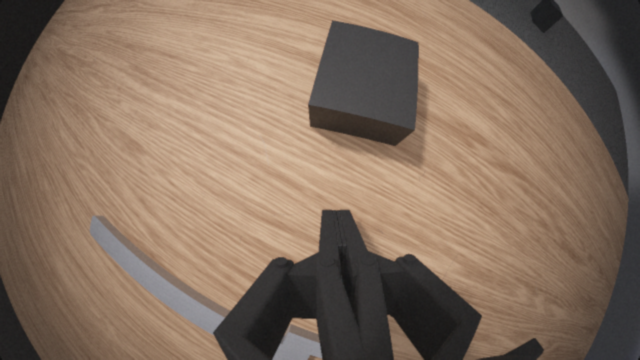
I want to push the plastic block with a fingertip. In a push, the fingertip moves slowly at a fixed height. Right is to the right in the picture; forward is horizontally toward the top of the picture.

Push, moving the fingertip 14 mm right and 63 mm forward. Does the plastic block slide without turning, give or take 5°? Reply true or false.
true

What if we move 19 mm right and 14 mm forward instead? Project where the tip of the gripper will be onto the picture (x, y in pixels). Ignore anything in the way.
(368, 203)

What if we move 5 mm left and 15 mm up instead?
(326, 231)

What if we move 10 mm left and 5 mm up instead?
(316, 229)

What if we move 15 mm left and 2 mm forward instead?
(308, 224)
